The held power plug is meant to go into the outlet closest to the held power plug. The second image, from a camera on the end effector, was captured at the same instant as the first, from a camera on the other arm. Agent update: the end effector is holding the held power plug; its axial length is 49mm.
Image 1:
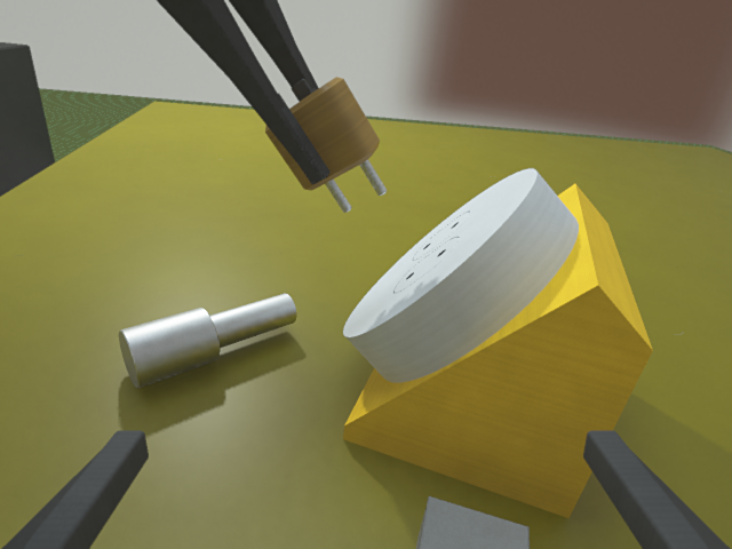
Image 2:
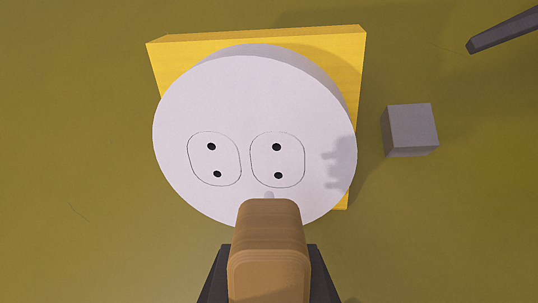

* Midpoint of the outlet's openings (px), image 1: x=425, y=264
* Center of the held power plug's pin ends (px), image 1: x=365, y=202
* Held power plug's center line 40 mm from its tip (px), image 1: x=313, y=120
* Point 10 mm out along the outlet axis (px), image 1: x=410, y=248
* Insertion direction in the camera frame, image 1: [0.67, 0.74, 0.11]
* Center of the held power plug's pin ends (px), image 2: x=268, y=214
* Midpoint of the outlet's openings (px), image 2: x=277, y=161
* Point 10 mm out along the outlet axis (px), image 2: x=275, y=172
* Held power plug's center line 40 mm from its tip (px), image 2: x=268, y=285
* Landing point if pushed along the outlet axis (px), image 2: x=277, y=164
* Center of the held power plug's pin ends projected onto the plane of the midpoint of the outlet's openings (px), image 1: x=422, y=267
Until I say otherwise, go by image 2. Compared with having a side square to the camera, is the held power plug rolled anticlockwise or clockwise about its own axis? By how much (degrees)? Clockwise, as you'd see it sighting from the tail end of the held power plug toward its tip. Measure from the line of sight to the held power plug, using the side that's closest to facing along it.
0°
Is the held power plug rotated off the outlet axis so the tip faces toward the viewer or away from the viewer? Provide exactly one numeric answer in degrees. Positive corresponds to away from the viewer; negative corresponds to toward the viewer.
+15
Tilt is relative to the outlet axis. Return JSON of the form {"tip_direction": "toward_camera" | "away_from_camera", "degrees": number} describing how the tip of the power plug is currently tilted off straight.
{"tip_direction": "away_from_camera", "degrees": 15}
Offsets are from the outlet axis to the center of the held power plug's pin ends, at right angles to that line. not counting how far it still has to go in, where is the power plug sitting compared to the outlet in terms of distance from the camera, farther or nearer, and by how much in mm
farther, 1.6 mm
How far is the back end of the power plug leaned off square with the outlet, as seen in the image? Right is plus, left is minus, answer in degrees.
5°
